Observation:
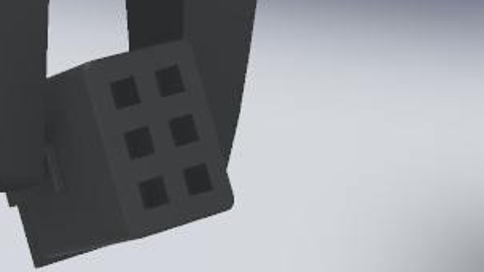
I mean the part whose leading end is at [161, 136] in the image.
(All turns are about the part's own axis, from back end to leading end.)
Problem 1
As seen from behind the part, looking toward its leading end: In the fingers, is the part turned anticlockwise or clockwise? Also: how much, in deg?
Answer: clockwise, 16°
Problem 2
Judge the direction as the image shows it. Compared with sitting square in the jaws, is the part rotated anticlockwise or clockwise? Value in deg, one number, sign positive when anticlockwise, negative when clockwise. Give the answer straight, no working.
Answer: 16
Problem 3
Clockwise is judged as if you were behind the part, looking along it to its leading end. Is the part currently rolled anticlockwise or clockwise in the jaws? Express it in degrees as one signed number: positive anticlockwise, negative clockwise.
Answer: -16
